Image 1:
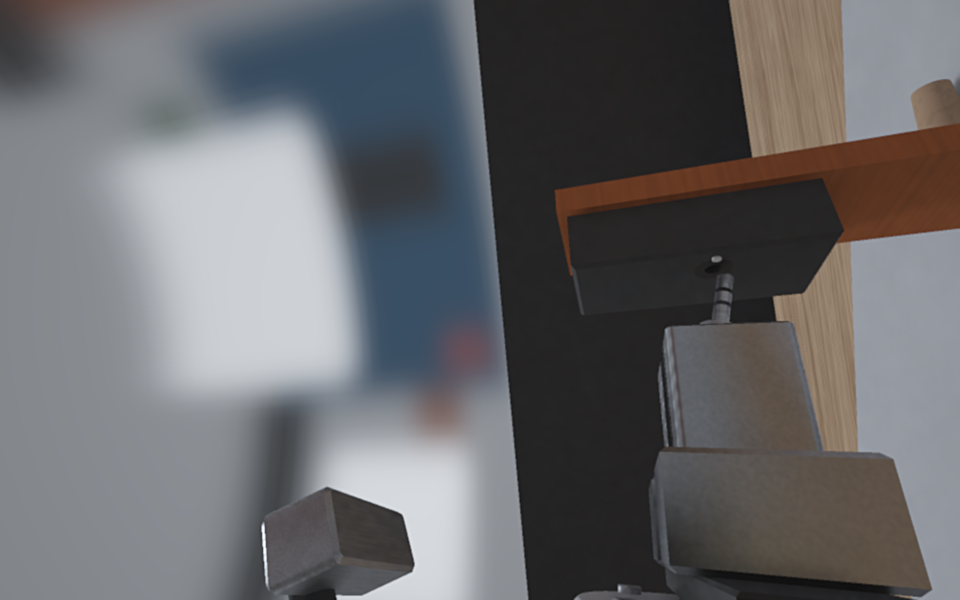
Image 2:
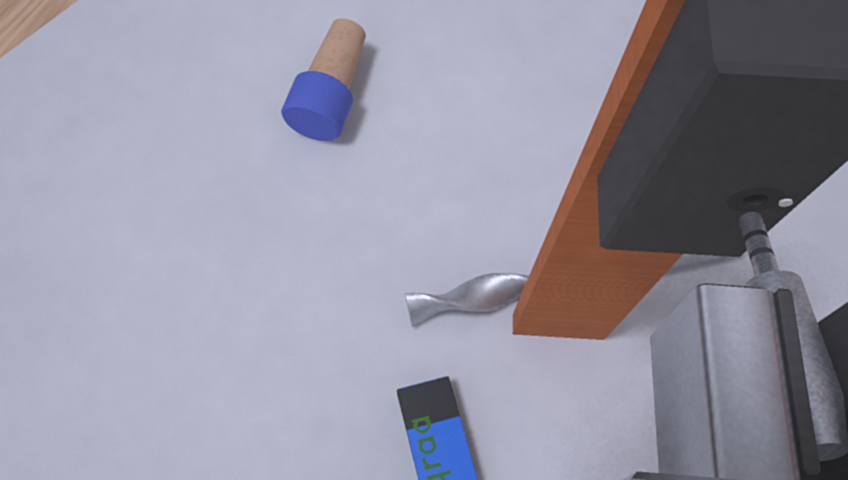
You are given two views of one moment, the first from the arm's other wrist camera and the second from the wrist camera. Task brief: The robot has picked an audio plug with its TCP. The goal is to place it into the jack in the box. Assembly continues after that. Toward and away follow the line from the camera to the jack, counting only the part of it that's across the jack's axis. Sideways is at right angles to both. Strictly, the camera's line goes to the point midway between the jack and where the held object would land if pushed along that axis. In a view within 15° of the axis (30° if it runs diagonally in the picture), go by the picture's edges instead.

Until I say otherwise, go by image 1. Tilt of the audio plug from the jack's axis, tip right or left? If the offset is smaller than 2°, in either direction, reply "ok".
right
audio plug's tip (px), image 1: [725, 275]
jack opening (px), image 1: [713, 269]
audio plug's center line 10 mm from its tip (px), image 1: [721, 312]
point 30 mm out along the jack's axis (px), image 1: [743, 390]
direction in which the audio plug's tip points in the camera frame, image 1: [0.30, -0.87, 0.39]
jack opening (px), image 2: [755, 199]
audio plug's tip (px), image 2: [749, 216]
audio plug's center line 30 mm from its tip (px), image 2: [802, 383]
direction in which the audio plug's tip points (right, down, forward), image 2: [0.04, -0.77, 0.64]
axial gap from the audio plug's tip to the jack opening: 0.2 cm
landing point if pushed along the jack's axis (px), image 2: [747, 205]
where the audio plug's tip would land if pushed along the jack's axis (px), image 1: [723, 268]
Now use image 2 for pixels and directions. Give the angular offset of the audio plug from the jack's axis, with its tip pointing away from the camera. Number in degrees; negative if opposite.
15
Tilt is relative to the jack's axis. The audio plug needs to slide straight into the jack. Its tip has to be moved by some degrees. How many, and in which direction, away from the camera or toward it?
15 degrees, toward the camera.
